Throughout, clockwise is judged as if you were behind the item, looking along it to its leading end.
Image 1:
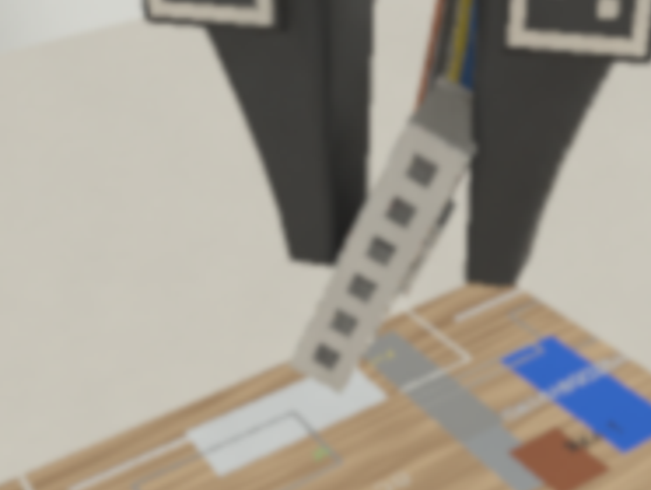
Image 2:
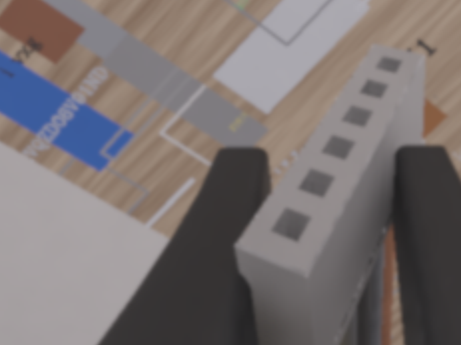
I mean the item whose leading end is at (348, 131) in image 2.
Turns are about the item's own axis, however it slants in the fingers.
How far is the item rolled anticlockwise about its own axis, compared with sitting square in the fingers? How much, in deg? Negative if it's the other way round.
+26
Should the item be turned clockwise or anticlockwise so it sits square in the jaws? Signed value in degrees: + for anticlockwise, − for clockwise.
-26
